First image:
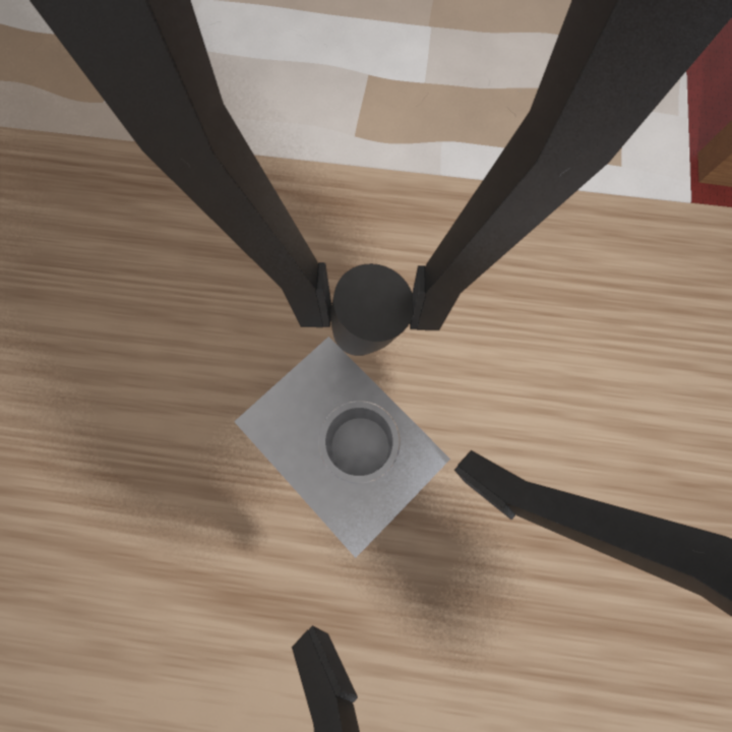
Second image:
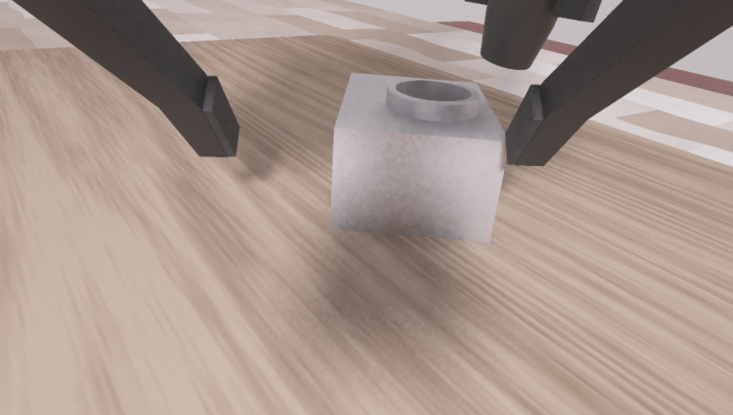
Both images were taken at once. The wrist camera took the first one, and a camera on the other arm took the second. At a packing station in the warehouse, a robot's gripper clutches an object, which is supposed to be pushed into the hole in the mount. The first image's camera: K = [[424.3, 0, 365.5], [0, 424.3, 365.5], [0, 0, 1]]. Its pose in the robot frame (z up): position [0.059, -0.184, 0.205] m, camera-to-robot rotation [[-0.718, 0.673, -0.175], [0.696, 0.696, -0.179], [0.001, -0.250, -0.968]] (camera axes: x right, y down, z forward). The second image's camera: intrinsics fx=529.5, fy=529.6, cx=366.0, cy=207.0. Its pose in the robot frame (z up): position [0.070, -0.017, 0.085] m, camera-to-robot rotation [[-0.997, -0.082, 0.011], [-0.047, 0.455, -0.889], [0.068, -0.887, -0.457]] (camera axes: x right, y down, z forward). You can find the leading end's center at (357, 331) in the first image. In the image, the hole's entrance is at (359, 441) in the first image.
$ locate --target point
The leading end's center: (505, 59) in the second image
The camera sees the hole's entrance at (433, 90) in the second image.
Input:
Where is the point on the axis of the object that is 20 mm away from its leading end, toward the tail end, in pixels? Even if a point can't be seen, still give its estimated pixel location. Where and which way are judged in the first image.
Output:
(367, 314)
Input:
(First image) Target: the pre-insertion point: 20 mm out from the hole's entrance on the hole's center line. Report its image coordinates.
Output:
(358, 436)
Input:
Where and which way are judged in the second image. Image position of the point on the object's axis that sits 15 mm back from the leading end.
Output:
(518, 20)
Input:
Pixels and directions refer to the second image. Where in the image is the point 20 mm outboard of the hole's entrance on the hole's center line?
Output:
(441, 28)
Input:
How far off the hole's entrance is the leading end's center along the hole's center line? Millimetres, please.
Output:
6.3 mm
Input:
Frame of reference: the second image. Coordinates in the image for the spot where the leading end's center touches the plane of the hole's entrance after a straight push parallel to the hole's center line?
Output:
(502, 75)
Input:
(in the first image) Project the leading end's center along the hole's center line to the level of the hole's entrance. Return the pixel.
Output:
(357, 336)
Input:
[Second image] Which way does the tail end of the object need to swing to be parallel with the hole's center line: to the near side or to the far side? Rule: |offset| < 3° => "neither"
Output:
far side
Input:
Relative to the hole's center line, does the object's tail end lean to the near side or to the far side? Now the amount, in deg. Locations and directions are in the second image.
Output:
7° to the near side
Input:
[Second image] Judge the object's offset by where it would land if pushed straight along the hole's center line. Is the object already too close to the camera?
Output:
No
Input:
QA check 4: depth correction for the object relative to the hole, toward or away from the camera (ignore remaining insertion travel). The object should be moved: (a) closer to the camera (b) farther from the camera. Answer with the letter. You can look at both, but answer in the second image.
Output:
a
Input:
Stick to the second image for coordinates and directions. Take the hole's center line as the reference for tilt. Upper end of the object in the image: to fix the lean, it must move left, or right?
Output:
left
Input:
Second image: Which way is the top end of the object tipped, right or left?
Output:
It's tipped right.
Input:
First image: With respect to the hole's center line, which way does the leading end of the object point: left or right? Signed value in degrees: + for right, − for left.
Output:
-11
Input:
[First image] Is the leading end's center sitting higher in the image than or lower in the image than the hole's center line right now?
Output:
higher
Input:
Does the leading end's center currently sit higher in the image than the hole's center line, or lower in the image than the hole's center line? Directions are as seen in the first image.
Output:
higher
